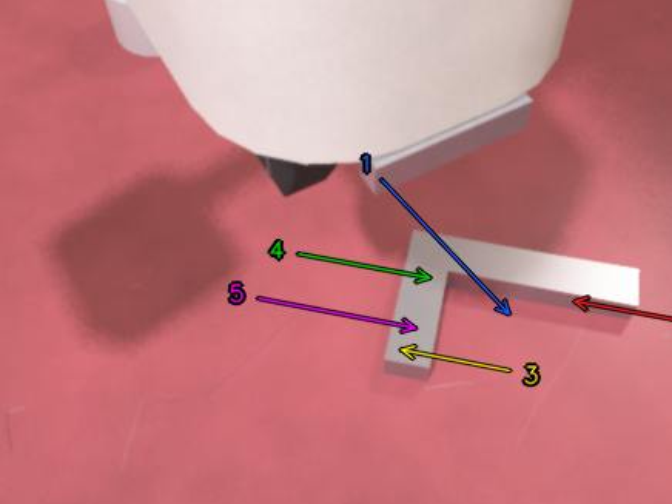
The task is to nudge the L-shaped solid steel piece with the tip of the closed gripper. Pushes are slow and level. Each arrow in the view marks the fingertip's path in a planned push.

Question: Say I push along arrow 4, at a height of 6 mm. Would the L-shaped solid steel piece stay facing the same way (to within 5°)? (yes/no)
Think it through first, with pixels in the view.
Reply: The push goes from (298, 253) to (429, 277).
In the view, it goes mostly right.
The center of mass is at (488, 288).
The push's line passes through the center of mass.
Pushing right, through the center of mass, slides it with almost no turn.
Answer: yes
